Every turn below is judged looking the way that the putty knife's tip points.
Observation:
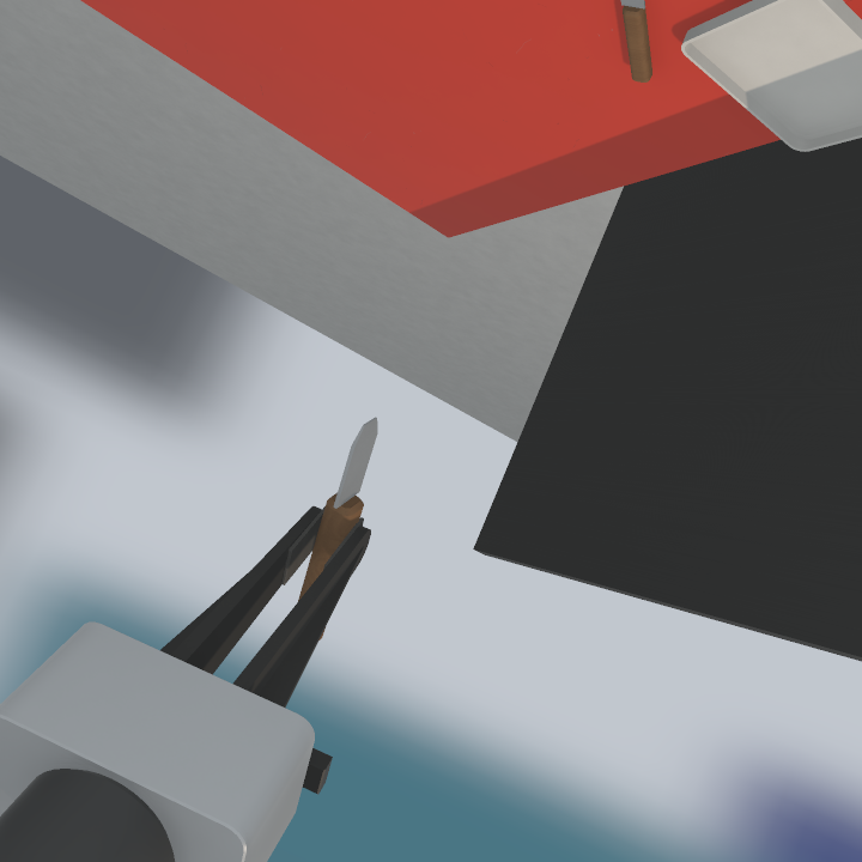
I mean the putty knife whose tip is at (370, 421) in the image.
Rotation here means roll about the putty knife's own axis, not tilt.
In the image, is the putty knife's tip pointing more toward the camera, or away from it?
Toward

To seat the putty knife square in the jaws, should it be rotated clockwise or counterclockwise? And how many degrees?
Clockwise, 11°
